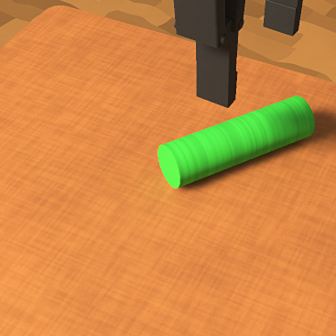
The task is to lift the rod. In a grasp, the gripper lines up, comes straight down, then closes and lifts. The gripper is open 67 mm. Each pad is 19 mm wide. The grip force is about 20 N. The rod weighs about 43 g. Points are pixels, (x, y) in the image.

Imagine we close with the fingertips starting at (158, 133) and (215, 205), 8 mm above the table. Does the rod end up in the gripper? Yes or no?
Yes
